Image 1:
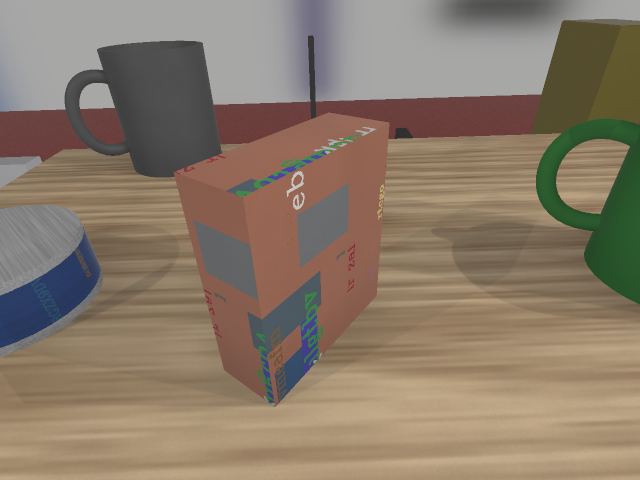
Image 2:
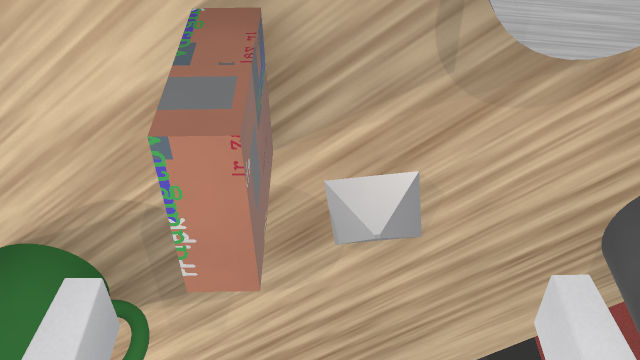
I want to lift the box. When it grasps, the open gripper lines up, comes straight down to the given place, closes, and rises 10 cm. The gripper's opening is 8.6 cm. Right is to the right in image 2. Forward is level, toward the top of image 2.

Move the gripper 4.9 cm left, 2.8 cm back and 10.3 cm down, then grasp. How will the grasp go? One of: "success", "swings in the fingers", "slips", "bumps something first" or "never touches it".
success

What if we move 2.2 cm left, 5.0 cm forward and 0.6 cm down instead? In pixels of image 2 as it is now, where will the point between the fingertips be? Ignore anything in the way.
[183, 65]

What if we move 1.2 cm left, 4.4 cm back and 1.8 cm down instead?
[280, 350]

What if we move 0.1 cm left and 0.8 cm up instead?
[319, 337]

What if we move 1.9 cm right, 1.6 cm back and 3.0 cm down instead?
[401, 245]

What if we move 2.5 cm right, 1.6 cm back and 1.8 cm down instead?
[429, 281]

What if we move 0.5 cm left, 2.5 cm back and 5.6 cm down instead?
[307, 200]
